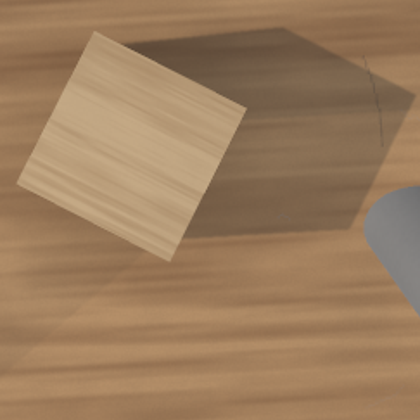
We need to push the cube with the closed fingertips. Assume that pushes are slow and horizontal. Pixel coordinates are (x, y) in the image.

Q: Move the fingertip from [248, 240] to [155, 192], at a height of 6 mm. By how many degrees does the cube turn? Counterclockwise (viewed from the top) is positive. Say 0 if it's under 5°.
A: -24

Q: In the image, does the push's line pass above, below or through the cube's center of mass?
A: Below it

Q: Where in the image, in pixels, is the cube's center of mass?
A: [129, 144]

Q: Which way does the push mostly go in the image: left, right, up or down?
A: left
